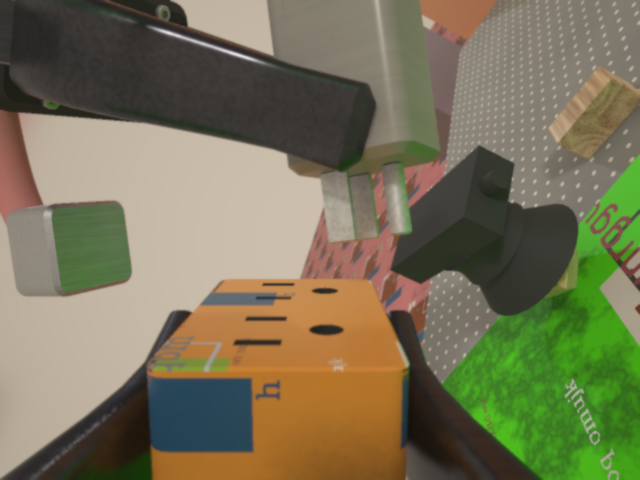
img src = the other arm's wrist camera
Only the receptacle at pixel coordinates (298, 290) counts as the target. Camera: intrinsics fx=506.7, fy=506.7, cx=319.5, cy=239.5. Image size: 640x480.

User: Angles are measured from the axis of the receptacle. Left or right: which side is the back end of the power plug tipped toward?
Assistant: Left

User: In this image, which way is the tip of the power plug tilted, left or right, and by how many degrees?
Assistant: Right, 8 degrees

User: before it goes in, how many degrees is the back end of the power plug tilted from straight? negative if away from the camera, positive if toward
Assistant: -9°

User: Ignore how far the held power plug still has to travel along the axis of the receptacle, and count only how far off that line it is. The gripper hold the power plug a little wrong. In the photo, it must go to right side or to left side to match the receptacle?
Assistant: Left side

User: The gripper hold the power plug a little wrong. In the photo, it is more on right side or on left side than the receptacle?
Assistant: Right side

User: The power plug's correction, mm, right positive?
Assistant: -17 mm
